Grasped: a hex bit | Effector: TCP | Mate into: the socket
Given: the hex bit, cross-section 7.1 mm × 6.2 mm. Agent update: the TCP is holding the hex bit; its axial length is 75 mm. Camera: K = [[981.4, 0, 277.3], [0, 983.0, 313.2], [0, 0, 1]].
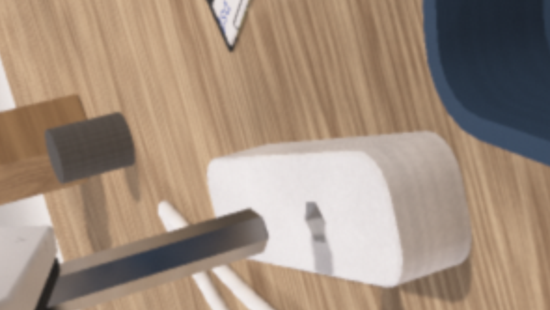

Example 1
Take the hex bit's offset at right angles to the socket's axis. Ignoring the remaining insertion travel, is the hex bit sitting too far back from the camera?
No.
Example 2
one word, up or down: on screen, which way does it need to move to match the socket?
down
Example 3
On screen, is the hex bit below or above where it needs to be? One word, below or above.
above
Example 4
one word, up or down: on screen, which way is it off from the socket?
up
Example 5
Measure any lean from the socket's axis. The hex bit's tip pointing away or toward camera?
away
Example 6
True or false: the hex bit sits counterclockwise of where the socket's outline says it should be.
False.
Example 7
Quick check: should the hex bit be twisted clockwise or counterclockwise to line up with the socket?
counterclockwise
